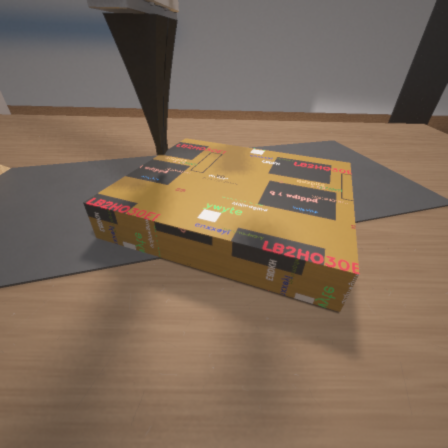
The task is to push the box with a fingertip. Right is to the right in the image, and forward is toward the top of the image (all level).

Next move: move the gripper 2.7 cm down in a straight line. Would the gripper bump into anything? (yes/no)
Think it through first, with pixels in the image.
Path of the gripper's tip: (162, 152) to (166, 179)
Height above the table: 5.4 cm to 2.7 cm
After 2.0 cm, a finger hits the box at (168, 172).
Answer: yes
